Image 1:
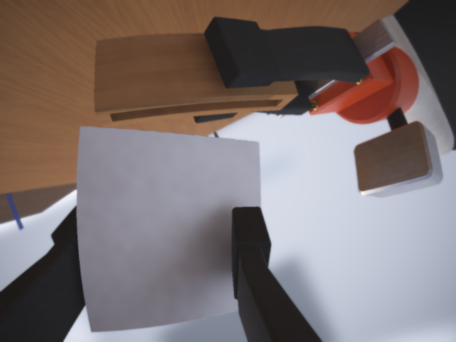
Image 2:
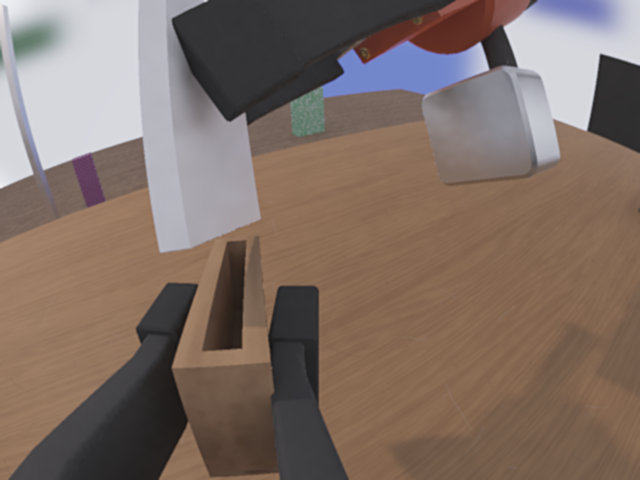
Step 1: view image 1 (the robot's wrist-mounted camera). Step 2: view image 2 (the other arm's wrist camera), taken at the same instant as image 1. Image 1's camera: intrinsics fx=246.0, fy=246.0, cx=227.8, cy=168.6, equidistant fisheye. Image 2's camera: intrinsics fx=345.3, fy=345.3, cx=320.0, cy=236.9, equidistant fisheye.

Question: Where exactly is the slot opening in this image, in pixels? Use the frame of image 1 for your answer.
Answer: [202, 107]
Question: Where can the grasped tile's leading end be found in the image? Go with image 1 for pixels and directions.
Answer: [176, 135]
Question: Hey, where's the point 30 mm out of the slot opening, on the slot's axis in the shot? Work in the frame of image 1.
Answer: [218, 191]
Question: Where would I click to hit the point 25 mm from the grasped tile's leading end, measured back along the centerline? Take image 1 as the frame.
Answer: [176, 210]
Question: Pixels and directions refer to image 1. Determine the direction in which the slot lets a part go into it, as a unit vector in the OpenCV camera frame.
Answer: [-0.20, -0.97, 0.14]
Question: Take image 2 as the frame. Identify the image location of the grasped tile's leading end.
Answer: [226, 230]
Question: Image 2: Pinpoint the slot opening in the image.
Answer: [231, 276]
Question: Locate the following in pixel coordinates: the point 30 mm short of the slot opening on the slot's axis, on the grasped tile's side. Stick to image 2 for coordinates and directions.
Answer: [220, 150]
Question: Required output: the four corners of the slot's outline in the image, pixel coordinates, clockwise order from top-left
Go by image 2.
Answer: [226, 241], [246, 239], [242, 348], [201, 351]
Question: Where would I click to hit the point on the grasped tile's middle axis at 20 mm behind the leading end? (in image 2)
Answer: [214, 156]
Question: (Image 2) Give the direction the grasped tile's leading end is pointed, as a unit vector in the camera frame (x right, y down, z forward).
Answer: [0.15, 0.98, 0.13]
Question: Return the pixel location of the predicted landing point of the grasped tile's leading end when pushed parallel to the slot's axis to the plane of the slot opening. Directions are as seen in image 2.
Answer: [229, 262]
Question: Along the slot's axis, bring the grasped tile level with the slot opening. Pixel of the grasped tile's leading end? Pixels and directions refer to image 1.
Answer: [172, 111]
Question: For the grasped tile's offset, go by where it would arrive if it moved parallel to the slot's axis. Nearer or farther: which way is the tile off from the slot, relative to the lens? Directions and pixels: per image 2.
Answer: Farther
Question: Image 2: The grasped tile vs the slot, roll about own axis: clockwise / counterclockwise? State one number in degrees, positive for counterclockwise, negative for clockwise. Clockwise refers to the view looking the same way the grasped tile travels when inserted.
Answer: -11
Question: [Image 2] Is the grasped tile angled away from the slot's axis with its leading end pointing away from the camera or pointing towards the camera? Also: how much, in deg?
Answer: Towards, 10°
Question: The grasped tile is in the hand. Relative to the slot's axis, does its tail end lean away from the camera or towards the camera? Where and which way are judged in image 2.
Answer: Away
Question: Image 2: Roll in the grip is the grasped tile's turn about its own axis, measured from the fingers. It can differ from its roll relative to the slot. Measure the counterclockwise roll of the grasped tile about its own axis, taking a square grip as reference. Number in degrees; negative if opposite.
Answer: -27
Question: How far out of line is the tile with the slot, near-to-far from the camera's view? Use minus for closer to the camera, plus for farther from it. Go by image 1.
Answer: -1.1 mm
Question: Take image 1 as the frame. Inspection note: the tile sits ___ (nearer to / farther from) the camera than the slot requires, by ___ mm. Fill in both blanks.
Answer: Nearer to, 1.1 mm
